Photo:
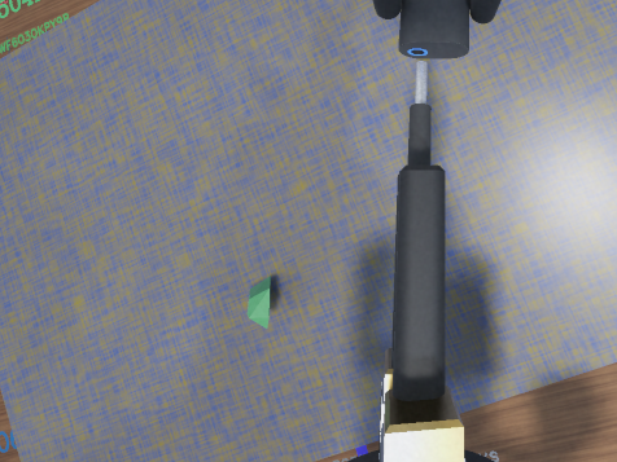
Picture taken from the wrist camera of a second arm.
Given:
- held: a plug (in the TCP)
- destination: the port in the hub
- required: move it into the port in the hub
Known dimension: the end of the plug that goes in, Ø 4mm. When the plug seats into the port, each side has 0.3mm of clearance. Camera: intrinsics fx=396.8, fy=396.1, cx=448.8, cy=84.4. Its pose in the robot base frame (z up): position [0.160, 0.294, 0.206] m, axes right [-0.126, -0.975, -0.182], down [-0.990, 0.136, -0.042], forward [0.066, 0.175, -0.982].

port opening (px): (417, 52)
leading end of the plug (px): (421, 62)
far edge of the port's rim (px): (417, 54)
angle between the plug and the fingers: 11°
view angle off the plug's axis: 59°
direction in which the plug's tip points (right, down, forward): [-0.01, -0.88, 0.47]
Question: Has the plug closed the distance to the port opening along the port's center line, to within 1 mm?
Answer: yes
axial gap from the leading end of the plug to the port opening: 0.8 mm
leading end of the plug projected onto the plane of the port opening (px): (421, 60)
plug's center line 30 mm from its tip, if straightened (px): (417, 145)
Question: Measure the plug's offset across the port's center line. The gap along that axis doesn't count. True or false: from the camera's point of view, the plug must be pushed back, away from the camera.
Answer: False
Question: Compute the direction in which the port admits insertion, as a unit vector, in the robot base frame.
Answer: [0.96, -0.11, -0.25]
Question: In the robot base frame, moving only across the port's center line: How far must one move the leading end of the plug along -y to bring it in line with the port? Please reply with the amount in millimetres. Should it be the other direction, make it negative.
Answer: 0.8
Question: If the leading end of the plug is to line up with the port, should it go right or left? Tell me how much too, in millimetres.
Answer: left, 1.6 mm
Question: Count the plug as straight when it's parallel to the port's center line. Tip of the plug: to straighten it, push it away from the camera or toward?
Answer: Toward
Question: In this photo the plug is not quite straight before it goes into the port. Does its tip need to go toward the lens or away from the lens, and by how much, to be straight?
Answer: Toward the lens, 11°
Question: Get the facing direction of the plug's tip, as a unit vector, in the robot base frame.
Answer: [0.91, -0.03, -0.42]
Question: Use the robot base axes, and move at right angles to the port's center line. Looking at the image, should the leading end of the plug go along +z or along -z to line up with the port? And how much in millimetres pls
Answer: +z, 7.7 mm
